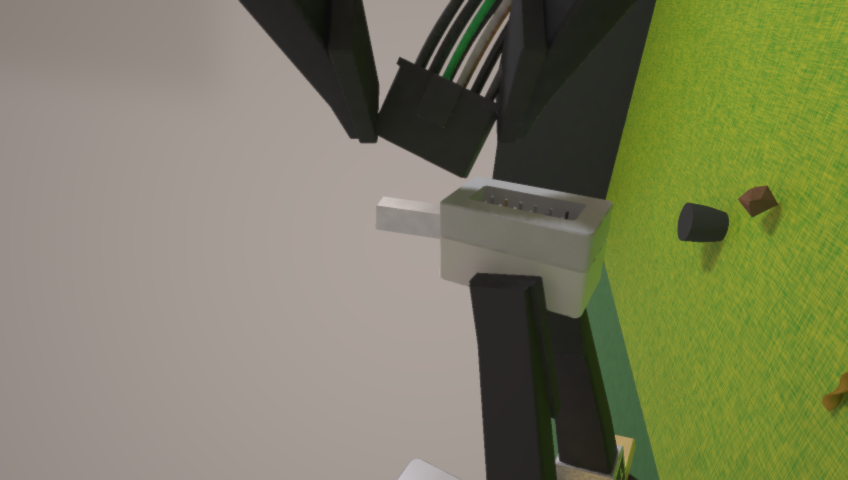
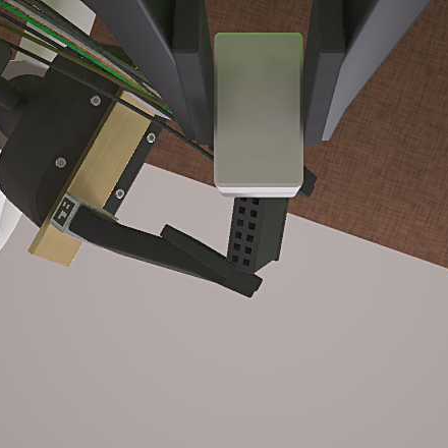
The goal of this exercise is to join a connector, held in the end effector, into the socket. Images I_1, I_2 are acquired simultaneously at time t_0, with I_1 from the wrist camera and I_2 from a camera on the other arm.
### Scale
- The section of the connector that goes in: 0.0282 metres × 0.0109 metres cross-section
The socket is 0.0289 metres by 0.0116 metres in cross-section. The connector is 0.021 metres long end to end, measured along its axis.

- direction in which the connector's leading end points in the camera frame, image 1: [-0.44, 0.88, 0.20]
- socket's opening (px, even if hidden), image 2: (258, 130)

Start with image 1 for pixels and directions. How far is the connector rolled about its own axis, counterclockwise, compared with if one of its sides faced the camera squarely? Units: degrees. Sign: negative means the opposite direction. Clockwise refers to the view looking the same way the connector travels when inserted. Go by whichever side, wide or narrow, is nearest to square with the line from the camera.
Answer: -13
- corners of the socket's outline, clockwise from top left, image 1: (467, 198), (484, 185), (587, 204), (574, 221)
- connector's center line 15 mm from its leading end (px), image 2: (264, 220)
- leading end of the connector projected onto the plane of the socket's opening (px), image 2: (244, 229)

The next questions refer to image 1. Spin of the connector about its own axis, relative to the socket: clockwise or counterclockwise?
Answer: counterclockwise
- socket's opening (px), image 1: (526, 201)

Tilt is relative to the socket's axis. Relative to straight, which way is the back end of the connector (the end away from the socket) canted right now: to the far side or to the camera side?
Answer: Far side

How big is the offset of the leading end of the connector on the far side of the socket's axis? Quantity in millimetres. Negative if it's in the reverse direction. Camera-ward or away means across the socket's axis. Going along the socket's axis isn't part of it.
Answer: 8.7
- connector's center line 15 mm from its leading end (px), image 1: (443, 105)

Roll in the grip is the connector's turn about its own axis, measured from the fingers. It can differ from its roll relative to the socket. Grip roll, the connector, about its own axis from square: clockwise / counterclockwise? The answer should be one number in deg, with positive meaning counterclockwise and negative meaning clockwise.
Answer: -12
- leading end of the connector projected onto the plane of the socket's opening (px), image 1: (419, 186)

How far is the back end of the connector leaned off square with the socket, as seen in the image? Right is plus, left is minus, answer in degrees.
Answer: 25°

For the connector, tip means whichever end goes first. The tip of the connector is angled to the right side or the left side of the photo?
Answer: It is angled to the left side.
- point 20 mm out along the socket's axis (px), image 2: (258, 144)
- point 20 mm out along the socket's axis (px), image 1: (532, 126)
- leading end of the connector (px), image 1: (419, 155)

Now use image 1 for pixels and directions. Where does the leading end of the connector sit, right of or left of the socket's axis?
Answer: left

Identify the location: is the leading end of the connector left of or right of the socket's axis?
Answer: left
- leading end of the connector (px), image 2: (245, 230)

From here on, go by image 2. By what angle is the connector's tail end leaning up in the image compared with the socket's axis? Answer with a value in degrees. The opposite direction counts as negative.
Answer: 16

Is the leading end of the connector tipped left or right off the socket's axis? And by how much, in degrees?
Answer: 25 degrees left

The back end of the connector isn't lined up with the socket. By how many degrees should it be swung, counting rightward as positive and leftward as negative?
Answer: -25°
